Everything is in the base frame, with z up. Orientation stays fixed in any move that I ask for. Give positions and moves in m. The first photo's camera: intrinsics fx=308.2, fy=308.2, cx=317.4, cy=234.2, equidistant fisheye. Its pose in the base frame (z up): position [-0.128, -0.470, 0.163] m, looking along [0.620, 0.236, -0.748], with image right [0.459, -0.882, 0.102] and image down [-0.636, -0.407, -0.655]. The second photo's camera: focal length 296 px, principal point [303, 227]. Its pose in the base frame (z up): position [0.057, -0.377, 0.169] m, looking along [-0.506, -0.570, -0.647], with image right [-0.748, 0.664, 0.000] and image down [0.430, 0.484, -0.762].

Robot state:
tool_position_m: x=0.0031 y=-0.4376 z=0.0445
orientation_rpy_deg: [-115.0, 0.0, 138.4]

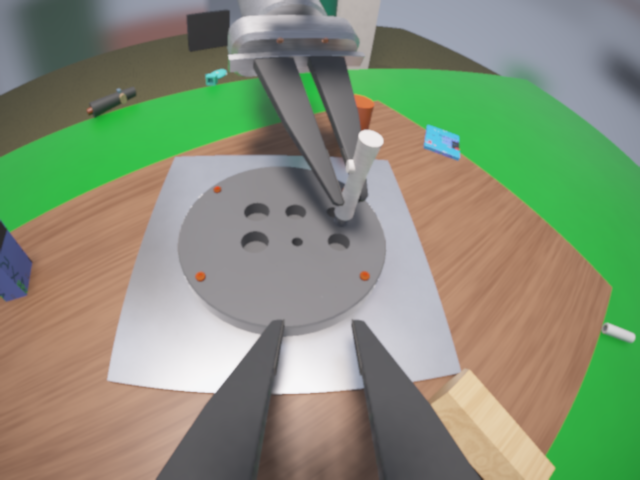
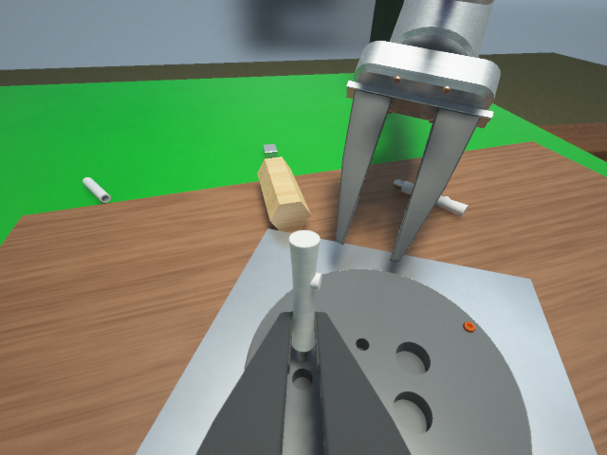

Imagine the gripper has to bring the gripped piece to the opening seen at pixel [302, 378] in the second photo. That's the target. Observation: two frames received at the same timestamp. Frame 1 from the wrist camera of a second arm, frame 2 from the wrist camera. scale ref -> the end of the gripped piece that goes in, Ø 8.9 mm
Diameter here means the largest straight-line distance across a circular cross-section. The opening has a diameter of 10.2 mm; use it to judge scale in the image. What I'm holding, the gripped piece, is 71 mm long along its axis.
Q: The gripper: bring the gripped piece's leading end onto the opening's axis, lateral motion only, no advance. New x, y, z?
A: x=0.0108 y=-0.4295 z=0.0445
